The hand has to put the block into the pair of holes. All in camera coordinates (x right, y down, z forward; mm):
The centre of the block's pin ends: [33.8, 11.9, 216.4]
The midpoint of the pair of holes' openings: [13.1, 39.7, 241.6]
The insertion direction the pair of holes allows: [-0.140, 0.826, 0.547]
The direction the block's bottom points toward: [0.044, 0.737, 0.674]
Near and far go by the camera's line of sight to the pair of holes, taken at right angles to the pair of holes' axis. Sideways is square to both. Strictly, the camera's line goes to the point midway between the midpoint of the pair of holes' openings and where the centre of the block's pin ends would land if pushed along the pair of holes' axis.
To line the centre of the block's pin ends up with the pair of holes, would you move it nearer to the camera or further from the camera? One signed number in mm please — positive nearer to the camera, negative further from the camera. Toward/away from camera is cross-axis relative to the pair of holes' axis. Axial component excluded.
-2

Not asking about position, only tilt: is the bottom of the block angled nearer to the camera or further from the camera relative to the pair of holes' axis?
Further

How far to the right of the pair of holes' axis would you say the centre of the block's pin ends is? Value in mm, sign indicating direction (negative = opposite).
16

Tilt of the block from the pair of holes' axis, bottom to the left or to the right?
Right
